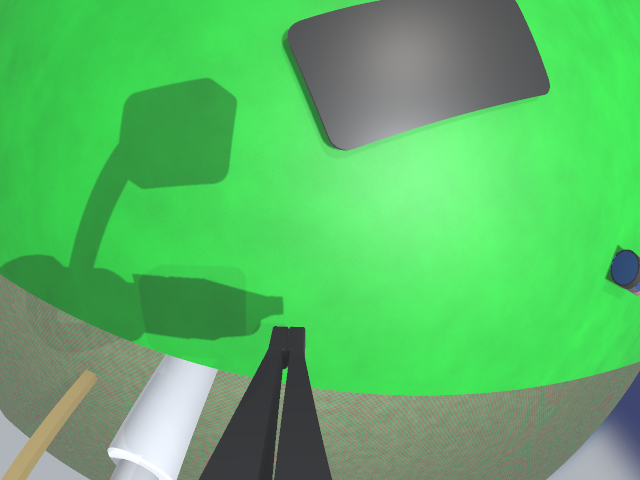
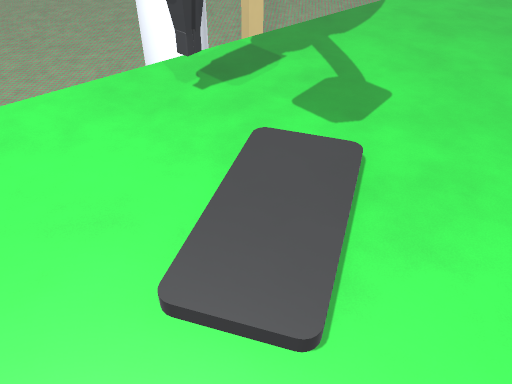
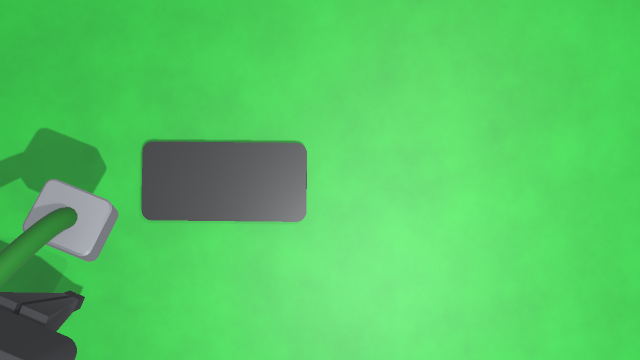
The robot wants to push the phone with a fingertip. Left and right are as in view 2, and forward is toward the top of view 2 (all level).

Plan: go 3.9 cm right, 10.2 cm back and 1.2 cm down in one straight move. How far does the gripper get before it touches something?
All the way
